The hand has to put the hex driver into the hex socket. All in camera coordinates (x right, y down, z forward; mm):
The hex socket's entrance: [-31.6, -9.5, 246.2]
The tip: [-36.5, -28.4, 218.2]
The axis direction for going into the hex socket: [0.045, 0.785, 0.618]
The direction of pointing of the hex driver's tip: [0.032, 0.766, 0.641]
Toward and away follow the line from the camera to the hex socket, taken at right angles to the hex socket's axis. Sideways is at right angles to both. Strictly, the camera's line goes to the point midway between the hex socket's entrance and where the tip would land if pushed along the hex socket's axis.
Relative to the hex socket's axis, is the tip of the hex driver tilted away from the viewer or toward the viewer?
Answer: away
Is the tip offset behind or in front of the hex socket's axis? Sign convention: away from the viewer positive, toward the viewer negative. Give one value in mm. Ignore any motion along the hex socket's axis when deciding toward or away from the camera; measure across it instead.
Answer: -9
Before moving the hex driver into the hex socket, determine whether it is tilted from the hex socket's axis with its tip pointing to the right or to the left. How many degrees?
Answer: 0°
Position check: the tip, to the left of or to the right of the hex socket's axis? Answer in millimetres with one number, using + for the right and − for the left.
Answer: -5
